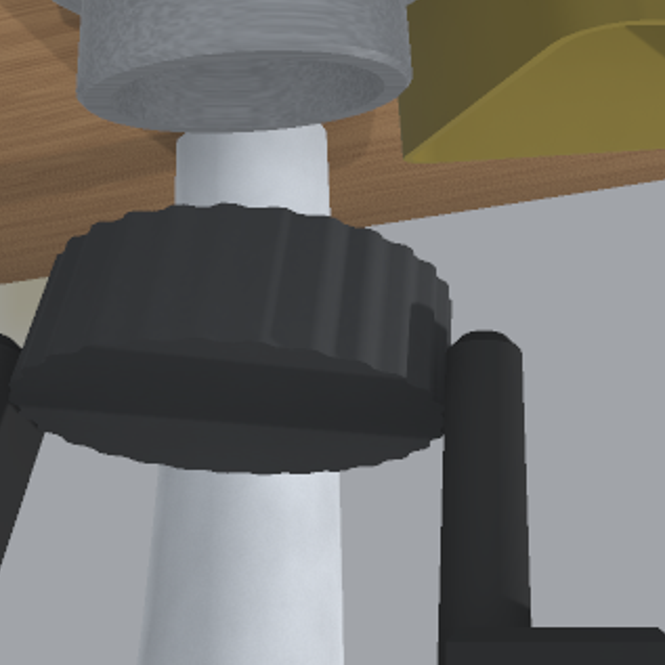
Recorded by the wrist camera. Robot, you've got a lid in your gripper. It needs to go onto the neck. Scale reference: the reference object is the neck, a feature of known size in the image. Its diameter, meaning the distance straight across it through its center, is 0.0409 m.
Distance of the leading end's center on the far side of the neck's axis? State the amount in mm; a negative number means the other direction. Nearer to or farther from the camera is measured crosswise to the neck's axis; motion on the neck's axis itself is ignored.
4.1

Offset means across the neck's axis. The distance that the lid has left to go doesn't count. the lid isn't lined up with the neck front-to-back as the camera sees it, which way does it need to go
forward, toward the camera

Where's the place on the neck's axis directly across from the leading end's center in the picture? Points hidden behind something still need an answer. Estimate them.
[256, 297]

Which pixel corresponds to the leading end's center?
[258, 298]

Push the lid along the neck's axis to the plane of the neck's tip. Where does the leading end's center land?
[255, 105]

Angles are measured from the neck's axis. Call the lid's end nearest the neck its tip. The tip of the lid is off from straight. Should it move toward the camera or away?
toward

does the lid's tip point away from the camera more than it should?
yes

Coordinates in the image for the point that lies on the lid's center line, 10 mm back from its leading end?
[242, 386]

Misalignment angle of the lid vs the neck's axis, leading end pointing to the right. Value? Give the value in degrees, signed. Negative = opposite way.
11.3

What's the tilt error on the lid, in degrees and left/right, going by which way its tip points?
11.3° right

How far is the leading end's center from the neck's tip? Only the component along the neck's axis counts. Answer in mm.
23.8 mm

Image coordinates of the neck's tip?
[253, 97]
